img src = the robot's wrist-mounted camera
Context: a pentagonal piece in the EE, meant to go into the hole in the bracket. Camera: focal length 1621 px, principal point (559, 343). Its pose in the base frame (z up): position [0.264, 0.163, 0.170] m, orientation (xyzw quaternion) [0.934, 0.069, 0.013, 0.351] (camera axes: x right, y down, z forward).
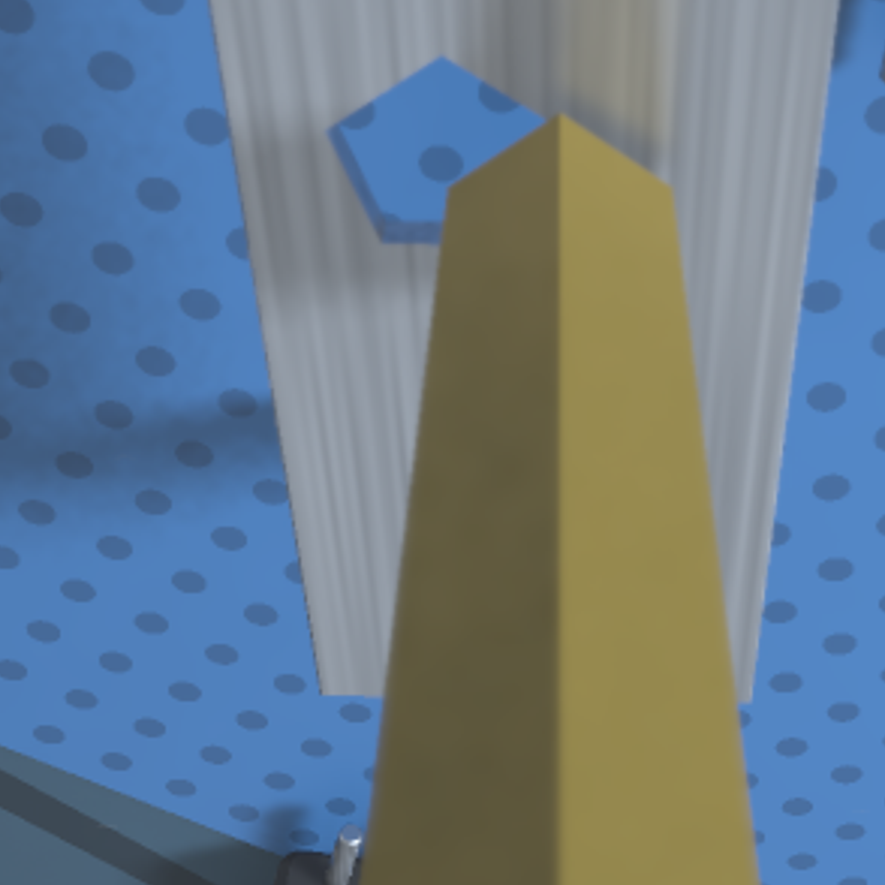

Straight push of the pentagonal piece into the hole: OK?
Not yet. Swing the pentagonal piece's rear end 8° away from the camera, pivoting on its leading end. Shift the pentagonal piece 10.2 mm left and 2.5 mm towards the camera. Then slide it straight in.
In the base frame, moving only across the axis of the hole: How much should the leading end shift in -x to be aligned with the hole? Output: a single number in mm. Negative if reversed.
10.3
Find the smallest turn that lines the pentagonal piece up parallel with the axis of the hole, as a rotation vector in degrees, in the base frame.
[8, 0, 0]
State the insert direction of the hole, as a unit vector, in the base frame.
[0.00, 0.00, -1.00]
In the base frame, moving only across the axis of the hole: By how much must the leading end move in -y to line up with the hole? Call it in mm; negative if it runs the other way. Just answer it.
-2.0
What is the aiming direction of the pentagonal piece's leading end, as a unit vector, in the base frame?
[0.00, -0.14, -0.99]
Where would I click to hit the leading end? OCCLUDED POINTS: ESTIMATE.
(559, 213)
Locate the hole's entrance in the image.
(447, 164)
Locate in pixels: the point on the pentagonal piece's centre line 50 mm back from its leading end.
(559, 593)
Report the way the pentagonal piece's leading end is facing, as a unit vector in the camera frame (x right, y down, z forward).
[0.00, -0.54, 0.84]
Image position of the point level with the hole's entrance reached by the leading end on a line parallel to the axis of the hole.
(560, 197)
